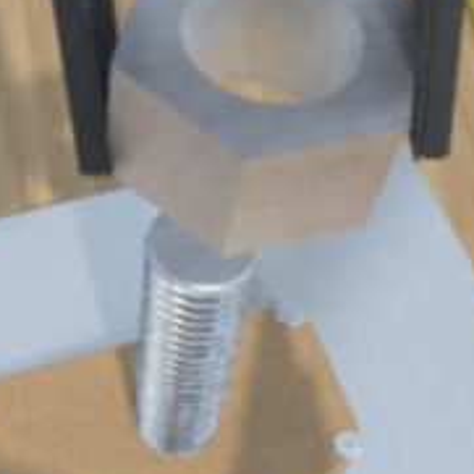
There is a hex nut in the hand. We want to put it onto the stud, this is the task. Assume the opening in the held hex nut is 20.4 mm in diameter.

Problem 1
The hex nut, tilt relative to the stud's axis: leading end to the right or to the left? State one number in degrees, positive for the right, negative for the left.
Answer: -2
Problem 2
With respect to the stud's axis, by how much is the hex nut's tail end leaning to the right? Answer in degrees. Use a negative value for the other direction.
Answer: 2
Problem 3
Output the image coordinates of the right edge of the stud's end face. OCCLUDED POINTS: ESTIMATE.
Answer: (258, 249)
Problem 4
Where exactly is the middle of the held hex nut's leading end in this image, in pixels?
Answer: (246, 142)
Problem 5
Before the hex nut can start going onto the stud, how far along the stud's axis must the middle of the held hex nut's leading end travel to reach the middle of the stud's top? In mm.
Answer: 39.3 mm
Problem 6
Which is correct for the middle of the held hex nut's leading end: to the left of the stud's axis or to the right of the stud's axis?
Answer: right
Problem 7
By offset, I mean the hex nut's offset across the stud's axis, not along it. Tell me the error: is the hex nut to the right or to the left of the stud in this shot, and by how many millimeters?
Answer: To the right, 3.5 millimeters
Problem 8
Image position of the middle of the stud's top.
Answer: (204, 240)
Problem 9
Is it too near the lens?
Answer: Yes
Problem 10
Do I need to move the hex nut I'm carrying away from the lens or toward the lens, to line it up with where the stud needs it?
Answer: I need to move it away from the lens.
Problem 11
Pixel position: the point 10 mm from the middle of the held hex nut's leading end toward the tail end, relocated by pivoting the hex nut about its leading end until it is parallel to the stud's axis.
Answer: (258, 83)
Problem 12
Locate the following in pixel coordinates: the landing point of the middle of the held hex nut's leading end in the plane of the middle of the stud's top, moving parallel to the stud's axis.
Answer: (214, 307)
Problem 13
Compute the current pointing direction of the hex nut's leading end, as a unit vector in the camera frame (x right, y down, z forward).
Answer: [-0.06, 0.44, 0.90]
